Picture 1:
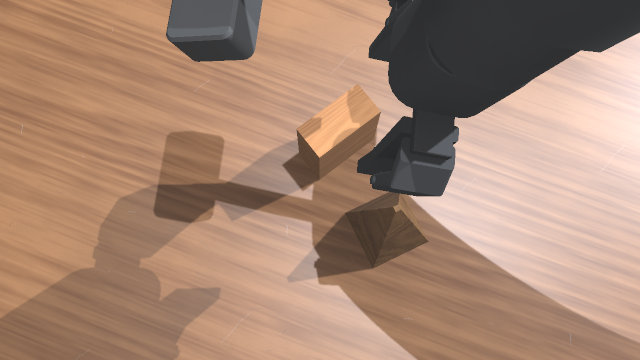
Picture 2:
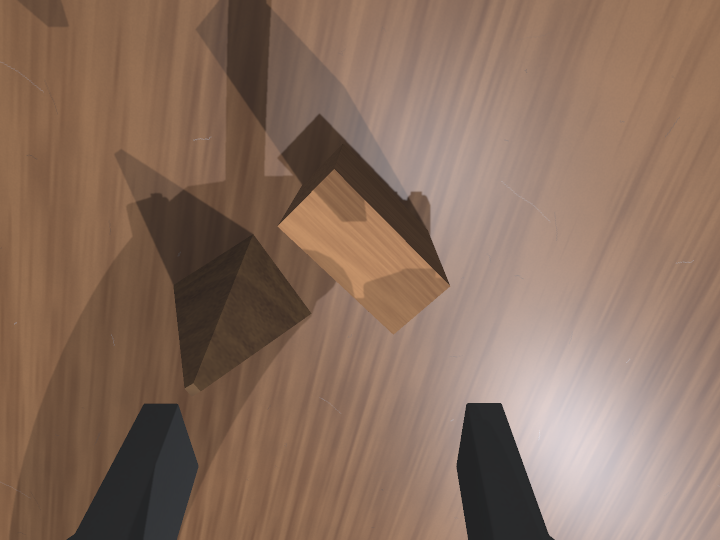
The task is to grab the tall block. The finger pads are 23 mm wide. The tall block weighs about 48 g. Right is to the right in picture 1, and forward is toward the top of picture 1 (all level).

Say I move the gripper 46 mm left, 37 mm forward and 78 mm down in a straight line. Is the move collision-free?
No.
